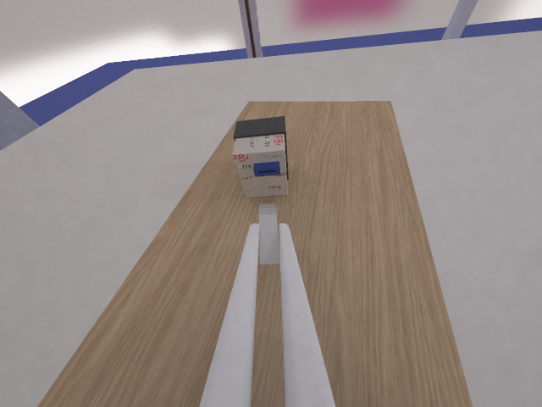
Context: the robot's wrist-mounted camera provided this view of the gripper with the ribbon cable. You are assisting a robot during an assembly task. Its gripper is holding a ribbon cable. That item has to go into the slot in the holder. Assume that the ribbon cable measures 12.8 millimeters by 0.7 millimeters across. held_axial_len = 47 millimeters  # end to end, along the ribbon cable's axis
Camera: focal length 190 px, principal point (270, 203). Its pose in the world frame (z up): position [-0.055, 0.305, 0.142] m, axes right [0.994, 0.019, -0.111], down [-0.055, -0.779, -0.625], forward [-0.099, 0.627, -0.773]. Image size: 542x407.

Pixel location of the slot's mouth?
(266, 172)
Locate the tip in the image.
(267, 204)
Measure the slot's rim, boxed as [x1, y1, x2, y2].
[258, 170, 275, 173]
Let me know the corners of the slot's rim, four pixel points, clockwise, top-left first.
(258, 171), (275, 170), (275, 172), (258, 173)
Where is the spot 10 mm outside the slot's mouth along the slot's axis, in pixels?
(266, 180)
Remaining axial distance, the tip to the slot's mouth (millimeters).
25.5 mm
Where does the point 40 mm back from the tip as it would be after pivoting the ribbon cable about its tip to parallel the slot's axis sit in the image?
(266, 253)
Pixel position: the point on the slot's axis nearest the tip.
(266, 195)
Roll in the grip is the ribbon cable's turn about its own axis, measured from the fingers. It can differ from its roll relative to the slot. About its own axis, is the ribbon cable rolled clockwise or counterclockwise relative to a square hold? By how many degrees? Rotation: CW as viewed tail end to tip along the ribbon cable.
0°
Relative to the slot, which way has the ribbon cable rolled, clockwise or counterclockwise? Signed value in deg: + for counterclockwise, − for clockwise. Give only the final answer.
-6
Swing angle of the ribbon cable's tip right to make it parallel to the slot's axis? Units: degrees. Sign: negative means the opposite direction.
2
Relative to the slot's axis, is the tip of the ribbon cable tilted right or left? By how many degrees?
Left, 2°
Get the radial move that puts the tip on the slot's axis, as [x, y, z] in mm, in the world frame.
[0.4, 0.0, 9.6]
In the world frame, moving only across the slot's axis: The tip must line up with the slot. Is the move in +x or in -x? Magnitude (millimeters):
+x, 0.4 mm
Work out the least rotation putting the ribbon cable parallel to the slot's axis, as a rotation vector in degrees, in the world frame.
[0, 0, -2]
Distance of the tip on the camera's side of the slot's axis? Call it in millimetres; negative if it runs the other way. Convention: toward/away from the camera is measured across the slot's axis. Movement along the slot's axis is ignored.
-9.6
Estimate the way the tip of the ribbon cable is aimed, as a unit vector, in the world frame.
[-0.06, 1.00, 0.00]
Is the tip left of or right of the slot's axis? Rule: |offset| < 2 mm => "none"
none
